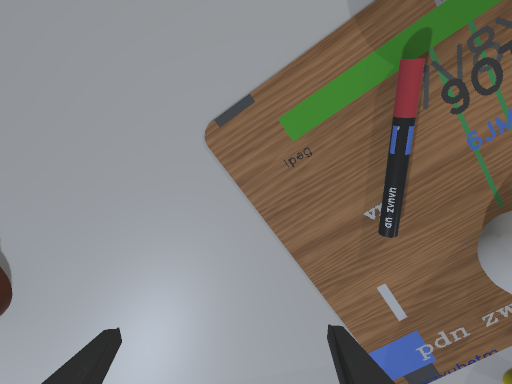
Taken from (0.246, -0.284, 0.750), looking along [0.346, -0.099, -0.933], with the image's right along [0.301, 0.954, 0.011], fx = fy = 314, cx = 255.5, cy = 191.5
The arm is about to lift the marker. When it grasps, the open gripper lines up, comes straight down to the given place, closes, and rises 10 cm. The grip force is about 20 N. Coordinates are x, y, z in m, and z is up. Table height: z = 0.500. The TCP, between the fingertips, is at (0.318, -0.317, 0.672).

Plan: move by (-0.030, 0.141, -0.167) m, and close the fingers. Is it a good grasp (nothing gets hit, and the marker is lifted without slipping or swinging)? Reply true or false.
true

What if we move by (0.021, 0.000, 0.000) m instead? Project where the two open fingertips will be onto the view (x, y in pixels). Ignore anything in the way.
(149, 380) and (341, 377)

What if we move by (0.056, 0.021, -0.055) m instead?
(243, 322) and (365, 320)
